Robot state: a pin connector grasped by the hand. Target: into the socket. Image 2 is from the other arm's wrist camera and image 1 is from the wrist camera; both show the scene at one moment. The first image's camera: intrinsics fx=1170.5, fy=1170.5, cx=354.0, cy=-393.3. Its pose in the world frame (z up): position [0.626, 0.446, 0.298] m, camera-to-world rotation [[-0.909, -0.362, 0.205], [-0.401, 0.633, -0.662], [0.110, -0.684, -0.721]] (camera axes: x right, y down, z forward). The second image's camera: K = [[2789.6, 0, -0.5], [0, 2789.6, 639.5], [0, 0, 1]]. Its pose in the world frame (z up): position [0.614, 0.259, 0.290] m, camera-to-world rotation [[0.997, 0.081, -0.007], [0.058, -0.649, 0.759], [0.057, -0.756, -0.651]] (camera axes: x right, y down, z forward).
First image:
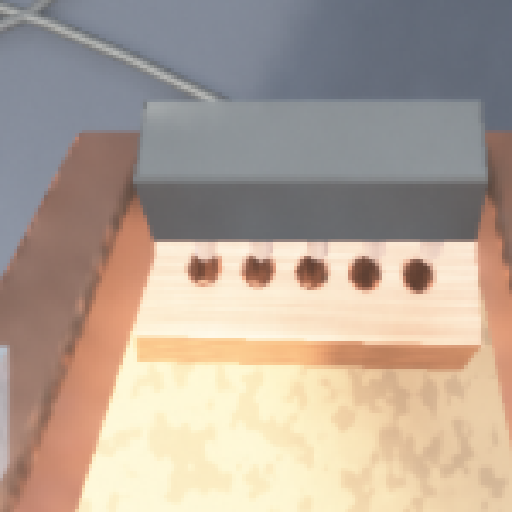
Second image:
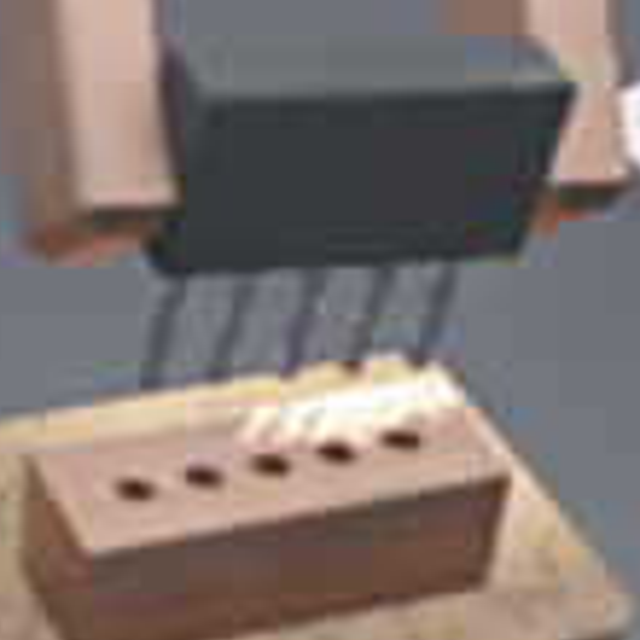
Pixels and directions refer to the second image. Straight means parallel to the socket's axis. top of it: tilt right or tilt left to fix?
left
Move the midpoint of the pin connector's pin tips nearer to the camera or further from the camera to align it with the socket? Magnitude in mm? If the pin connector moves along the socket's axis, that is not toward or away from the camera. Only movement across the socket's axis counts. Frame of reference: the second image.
nearer, 0.1 mm
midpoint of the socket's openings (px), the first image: (311, 270)
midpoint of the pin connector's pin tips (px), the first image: (318, 248)
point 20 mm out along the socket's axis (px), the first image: (332, 203)
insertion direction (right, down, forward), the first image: [-0.11, 0.68, 0.72]
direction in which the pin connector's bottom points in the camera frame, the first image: [0.00, 0.72, 0.69]
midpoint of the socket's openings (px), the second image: (271, 461)
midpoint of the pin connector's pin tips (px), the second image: (284, 373)
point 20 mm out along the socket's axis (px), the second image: (308, 214)
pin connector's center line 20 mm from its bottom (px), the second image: (362, 118)
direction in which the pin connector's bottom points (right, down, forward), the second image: [-0.18, 0.74, 0.65]
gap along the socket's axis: 7.4 mm
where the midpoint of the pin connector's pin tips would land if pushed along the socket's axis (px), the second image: (271, 461)
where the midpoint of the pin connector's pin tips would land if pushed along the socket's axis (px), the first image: (311, 271)
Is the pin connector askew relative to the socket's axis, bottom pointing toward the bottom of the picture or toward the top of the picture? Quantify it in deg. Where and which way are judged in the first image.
down, 3°
